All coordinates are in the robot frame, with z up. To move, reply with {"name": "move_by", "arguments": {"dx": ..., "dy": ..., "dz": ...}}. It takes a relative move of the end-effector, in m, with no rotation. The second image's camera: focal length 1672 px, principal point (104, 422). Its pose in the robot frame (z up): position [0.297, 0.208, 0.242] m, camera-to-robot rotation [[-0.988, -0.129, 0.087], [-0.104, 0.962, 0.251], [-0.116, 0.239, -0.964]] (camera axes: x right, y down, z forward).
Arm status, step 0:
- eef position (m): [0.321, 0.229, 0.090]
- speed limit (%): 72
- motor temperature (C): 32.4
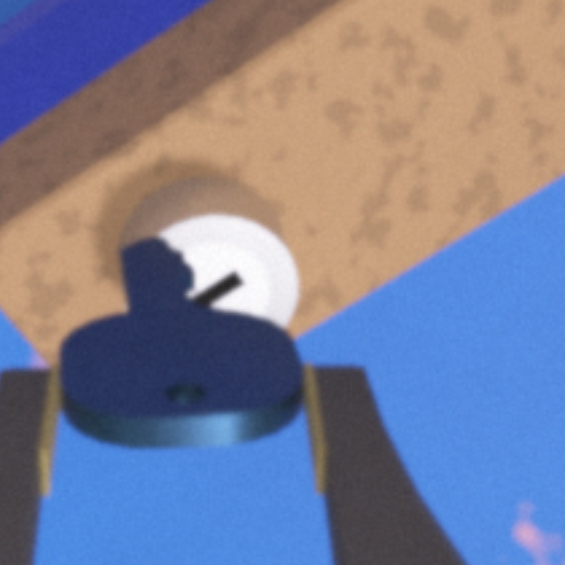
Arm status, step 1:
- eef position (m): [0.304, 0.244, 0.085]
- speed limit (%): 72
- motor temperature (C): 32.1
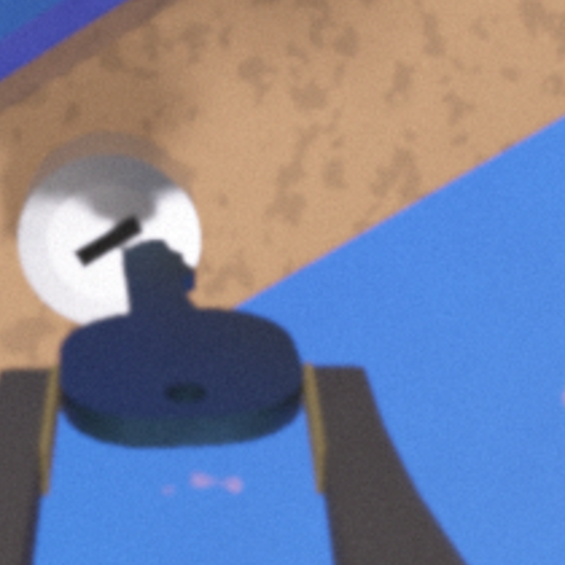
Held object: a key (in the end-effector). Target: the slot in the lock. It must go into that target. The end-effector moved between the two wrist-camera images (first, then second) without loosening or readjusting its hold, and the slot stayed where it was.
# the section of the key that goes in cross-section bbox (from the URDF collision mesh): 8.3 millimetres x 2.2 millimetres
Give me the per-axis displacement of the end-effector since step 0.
[-0.017, 0.015, -0.005]
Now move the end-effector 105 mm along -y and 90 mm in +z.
{"name": "move_by", "arguments": {"dx": 0.000, "dy": -0.105, "dz": 0.090}}
